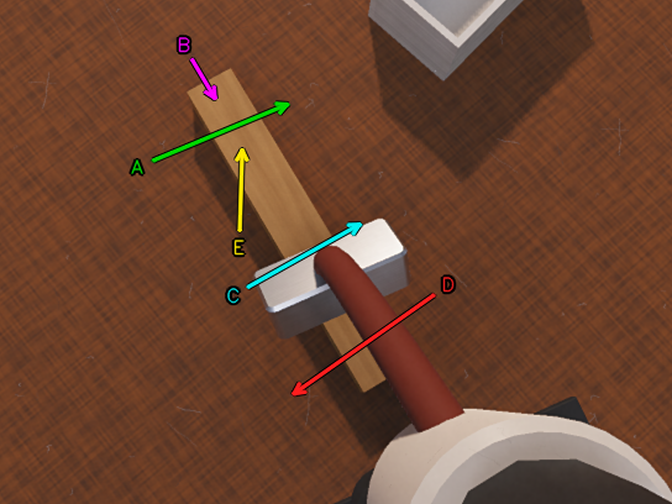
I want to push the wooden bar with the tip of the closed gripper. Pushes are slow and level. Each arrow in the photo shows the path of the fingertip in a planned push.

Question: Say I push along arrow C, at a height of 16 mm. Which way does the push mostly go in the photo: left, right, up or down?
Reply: right

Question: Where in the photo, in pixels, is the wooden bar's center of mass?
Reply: [294, 228]

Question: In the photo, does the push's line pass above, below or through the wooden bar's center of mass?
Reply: Below it

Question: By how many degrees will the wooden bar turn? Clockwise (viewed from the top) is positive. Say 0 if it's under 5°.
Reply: -29
